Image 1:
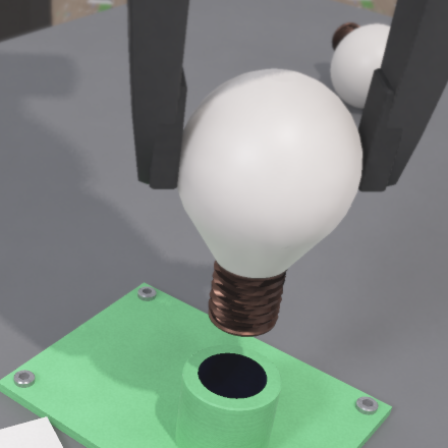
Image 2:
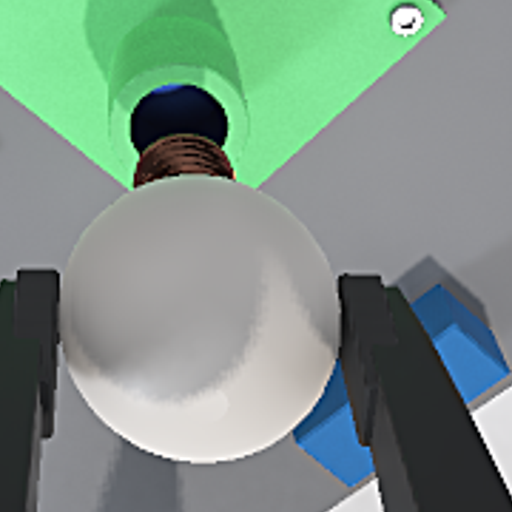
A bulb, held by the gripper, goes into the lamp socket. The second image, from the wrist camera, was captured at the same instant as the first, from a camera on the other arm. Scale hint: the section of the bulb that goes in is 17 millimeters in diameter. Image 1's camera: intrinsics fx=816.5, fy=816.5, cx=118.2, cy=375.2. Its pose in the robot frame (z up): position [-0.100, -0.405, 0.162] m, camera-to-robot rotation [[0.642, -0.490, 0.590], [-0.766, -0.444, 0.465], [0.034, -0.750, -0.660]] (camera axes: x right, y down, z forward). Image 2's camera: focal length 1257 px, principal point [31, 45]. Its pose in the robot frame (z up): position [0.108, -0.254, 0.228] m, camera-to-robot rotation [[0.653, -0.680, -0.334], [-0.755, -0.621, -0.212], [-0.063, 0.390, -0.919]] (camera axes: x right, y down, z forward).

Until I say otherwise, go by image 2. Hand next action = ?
It's lined up and straight, so guide it straight in.
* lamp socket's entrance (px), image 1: [232, 375]
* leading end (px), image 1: [241, 317]
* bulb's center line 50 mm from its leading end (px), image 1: [275, 115]
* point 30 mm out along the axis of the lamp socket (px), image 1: [248, 277]
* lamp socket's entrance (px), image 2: [178, 128]
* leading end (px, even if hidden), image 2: [183, 176]
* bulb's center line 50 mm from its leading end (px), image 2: [202, 365]
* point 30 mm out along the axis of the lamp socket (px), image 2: [186, 214]
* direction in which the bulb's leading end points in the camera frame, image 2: [0.06, -0.39, 0.92]
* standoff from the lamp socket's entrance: 18 mm
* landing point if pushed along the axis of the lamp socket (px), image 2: [178, 126]
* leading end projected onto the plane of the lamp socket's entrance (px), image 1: [232, 374]
